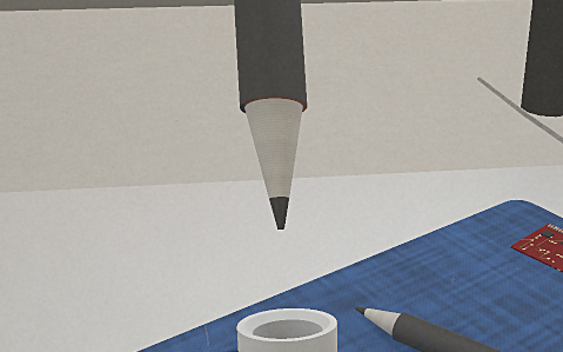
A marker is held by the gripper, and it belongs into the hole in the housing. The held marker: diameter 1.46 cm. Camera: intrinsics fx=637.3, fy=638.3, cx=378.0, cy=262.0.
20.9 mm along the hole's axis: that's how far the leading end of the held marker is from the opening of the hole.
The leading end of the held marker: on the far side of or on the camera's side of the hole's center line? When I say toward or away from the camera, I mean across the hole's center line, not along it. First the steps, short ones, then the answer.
Leading end at (281, 229), hole at (287, 323)
Gap along the axis ≈ 20.9 mm
Pushed straight in, it lands at (284, 321)
Its miss has a component of 2.8 px away from the camera
Scale that way ≈ 1.48 px/mm
Offset = 2.8 / 1.48 = 1.9 mm
So: far side

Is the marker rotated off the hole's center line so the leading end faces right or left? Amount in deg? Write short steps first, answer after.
Leading end at (281, 229)
30 mm back along its center line: (273, 93)
If it were straight, that would be at (275, 84)
The difference has a component of 3.1 px left
At about 4.77 px/mm, that's 3.1 / 4.77 = 0.6 mm
Its tail end leans asin(0.6 / 30) = 1° that way, so its leading end points right
So: 1° right

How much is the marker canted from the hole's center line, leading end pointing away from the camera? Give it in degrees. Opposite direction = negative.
-18
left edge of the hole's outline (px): (252, 325)
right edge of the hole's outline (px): (322, 321)
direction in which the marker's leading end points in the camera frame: [0.07, 1.00, -0.06]
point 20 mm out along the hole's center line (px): (284, 234)
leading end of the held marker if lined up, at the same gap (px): (284, 230)
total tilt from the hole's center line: 18°
